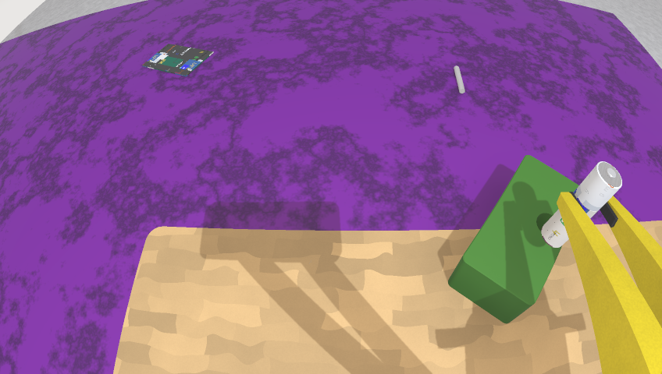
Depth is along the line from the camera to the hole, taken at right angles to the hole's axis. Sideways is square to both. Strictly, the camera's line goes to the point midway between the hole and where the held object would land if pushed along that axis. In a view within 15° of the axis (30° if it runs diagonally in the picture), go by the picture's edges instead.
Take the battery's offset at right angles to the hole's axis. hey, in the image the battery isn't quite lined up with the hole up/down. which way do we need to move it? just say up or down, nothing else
up

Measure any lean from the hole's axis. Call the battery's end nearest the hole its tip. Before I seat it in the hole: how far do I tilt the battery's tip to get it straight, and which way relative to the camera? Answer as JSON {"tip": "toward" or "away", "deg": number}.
{"tip": "away", "deg": 5}

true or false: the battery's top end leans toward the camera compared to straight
false

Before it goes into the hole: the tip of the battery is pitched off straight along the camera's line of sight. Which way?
Toward the lens

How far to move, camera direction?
16 mm away from the camera.

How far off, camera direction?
16 mm too close to the camera.

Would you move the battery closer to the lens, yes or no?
No
